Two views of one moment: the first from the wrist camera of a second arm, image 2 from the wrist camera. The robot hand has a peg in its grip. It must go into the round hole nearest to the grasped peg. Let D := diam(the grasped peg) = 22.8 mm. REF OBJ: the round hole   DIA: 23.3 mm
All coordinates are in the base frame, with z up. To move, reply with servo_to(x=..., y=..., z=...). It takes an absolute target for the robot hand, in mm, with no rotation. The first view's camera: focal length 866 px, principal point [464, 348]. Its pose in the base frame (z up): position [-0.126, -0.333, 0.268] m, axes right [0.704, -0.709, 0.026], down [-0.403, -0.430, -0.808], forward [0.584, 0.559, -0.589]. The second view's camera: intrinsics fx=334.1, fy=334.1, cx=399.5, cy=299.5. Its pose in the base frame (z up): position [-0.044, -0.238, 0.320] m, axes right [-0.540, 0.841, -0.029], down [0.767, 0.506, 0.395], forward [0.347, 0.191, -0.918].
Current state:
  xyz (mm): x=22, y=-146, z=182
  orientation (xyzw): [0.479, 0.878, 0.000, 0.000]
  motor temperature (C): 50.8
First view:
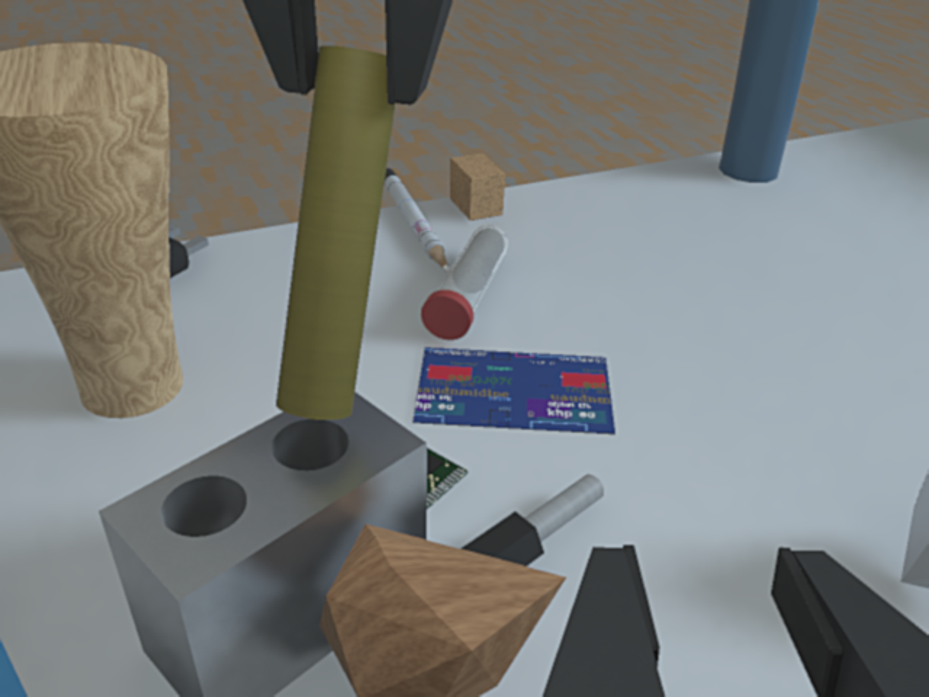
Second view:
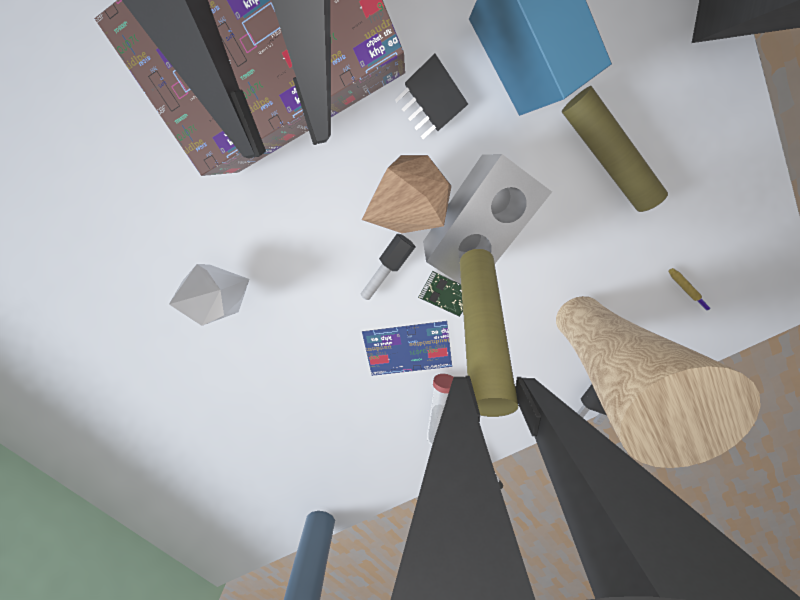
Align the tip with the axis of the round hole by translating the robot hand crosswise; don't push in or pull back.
servo_to(x=18, y=-149, z=182)
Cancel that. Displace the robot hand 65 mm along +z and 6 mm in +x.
servo_to(x=28, y=-146, z=247)
